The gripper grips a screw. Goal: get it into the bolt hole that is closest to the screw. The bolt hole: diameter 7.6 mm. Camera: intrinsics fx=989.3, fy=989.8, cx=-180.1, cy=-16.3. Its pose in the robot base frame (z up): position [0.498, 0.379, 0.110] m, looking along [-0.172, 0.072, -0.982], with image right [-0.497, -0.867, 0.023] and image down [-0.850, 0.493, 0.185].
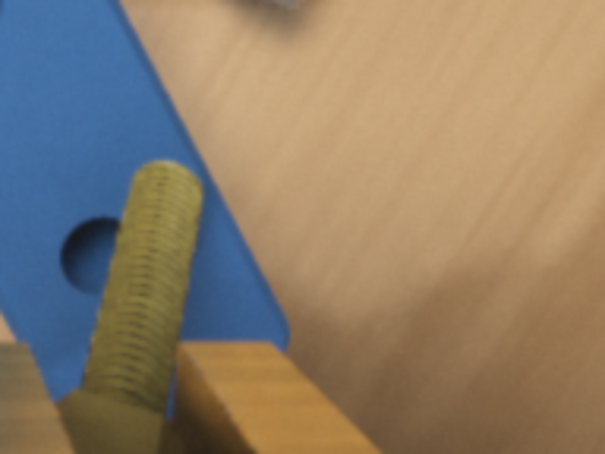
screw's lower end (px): (167, 186)
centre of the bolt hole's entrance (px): (101, 256)
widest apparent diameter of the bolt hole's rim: 85 px
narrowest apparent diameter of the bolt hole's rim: 77 px
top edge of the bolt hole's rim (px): (103, 216)
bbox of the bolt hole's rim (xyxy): [59, 216, 143, 294]
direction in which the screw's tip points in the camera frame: [0.41, -0.48, 0.78]
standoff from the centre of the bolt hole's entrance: 2.6 mm
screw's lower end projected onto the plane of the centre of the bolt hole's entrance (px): (156, 175)
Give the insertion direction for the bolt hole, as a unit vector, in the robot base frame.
[0.00, 0.00, -1.00]
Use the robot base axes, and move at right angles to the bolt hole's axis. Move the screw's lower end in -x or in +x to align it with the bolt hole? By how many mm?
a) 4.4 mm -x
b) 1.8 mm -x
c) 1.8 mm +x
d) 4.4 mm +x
a
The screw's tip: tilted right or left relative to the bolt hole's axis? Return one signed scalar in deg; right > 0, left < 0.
25
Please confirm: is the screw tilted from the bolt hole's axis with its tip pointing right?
yes
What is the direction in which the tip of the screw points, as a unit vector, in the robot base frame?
[0.07, -0.53, -0.84]
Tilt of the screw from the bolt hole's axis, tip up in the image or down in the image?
up
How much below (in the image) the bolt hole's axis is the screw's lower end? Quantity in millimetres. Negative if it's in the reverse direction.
-7.7
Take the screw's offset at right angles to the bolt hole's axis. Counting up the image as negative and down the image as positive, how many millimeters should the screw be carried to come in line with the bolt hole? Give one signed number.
+7.7 mm
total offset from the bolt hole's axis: 8.9 mm
